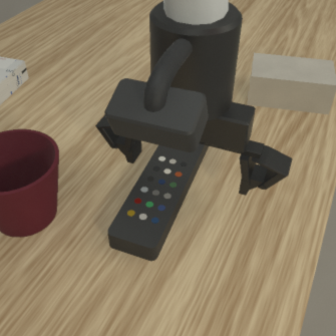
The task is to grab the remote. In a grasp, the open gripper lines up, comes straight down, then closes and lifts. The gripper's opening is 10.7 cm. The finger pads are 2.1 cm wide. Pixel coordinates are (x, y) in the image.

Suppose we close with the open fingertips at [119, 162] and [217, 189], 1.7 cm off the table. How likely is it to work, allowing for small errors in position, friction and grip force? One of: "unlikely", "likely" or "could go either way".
could go either way
